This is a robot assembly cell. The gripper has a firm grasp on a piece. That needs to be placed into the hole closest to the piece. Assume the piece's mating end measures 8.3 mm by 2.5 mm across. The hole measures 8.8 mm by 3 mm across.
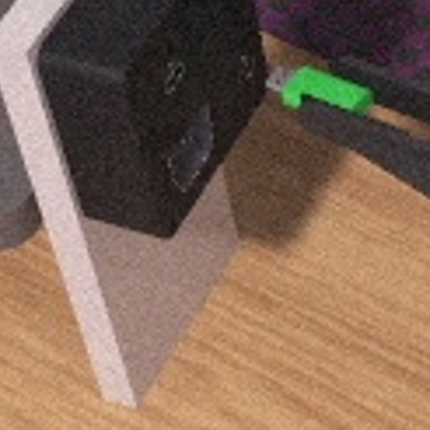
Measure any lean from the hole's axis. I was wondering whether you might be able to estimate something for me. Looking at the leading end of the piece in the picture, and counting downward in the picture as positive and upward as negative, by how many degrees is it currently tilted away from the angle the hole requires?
-5°

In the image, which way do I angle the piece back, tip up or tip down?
Tip down

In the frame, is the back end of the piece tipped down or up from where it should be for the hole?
down
